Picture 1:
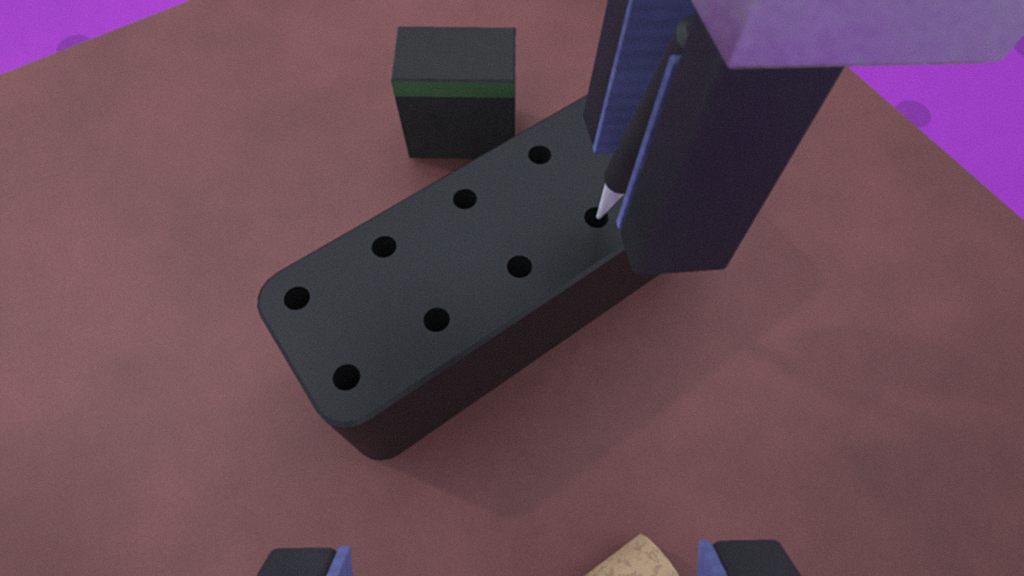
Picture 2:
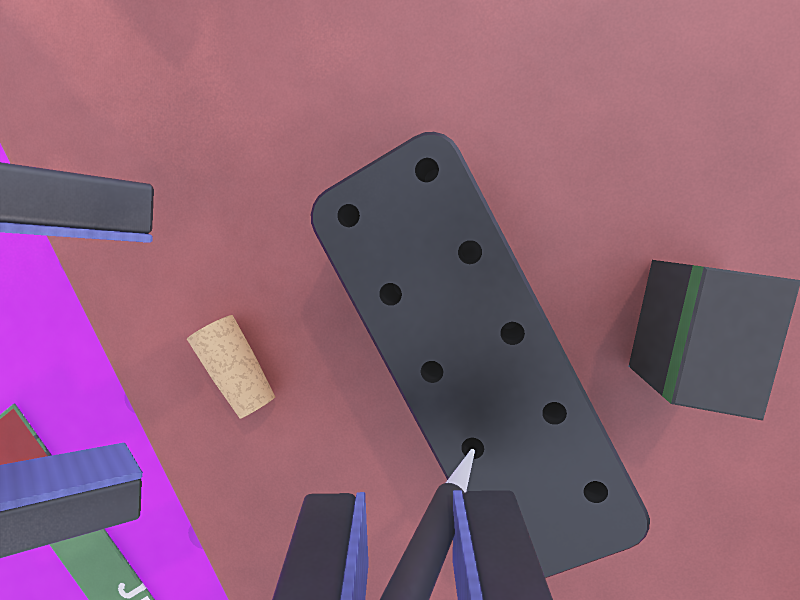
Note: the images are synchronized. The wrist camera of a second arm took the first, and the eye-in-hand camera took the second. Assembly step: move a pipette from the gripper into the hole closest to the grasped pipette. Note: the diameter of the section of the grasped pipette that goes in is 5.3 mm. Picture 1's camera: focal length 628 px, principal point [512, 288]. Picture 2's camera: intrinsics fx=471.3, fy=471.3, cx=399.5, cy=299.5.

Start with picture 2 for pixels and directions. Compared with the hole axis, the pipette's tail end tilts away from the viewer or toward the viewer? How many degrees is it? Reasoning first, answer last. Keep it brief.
Tip at [472, 450]
30 mm back along its center line: [440, 522]
If it were straight, that would be at [469, 519]
The difference has a component of 7.6 px away from the viewer
At about 4.78 px/mm, that's 7.6 / 4.78 = 1.6 mm
Its tail end leans asin(1.6 / 30) = 3° that way, so its tip points toward the viewer
Answer: 3° away
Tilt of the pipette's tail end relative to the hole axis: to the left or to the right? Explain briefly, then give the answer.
Tip at [472, 450]
30 mm back along its center line: [440, 522]
If it were straight, that would be at [469, 519]
The difference has a component of 29.7 px to the left
At about 5.21 px/mm, that's 29.7 / 5.21 = 5.7 mm
Its tail end leans asin(5.7 / 30) = 11° that way, so its tip points to the right
Answer: Left
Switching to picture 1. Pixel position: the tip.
[598, 216]
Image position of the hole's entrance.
[596, 217]
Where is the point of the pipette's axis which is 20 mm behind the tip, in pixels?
[618, 181]
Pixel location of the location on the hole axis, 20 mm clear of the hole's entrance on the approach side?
[608, 166]
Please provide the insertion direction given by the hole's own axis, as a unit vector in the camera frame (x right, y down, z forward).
[0.00, 0.43, 0.90]
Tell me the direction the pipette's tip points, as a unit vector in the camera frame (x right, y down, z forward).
[-0.07, 0.25, 0.96]
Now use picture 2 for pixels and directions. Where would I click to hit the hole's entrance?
[472, 448]
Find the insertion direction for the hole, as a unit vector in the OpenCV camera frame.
[0.17, -0.13, 0.98]
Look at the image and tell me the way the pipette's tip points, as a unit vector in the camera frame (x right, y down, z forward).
[0.35, -0.17, 0.92]
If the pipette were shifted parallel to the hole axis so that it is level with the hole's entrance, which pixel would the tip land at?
[472, 450]
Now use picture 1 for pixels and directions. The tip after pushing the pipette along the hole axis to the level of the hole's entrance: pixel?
[598, 217]
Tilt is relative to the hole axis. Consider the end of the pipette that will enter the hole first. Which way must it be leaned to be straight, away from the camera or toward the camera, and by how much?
Toward the camera, 9°
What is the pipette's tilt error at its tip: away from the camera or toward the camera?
The tip is off by 9° away from the camera.
